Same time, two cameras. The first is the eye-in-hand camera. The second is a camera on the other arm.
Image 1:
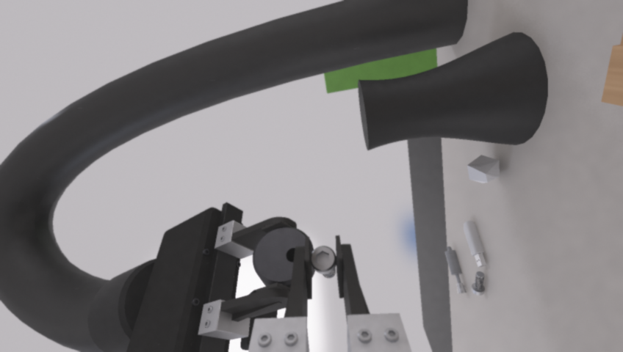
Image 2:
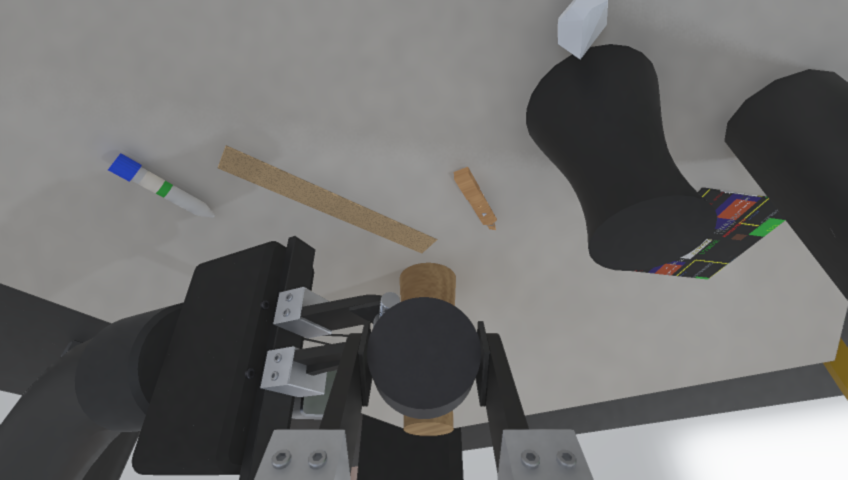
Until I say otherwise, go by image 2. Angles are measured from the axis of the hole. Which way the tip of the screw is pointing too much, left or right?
It points too much to the right.
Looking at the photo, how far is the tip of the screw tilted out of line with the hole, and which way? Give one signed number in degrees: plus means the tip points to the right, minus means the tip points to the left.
8°
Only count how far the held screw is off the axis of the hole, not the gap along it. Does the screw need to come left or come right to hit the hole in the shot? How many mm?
Right, 9 mm
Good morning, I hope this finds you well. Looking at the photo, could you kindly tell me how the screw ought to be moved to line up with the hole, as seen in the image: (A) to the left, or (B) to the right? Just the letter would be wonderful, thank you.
B
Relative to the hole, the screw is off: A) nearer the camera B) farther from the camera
B
